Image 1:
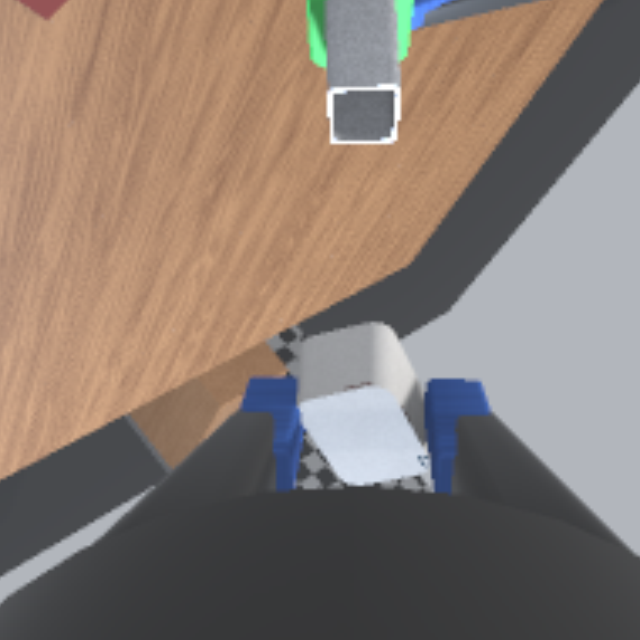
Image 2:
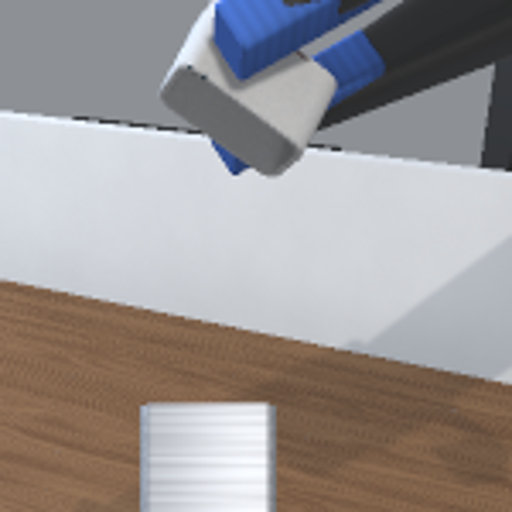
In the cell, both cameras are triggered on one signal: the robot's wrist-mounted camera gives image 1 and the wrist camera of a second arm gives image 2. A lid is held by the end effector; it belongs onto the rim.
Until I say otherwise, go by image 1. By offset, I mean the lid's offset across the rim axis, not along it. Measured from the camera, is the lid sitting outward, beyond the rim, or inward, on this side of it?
Inward

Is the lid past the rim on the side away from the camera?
No

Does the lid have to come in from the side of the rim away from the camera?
No

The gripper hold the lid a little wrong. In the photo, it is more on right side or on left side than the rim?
Left side

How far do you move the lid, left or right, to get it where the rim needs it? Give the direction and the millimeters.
1.8 mm right

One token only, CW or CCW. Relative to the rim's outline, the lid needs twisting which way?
CW

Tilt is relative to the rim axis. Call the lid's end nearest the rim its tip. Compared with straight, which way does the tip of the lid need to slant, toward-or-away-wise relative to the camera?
Toward the camera

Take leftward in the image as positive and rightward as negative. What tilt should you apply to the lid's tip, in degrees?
3°

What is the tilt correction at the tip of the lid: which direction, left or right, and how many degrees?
Left, 3°

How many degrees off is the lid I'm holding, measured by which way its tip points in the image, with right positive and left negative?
3°

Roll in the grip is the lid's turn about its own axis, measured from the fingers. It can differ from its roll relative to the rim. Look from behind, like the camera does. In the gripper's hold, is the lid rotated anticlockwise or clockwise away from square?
It's rotated anticlockwise by 21 degrees.

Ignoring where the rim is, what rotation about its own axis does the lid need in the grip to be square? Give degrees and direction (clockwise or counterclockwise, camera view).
21° clockwise

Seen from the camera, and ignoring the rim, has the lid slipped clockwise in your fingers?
No
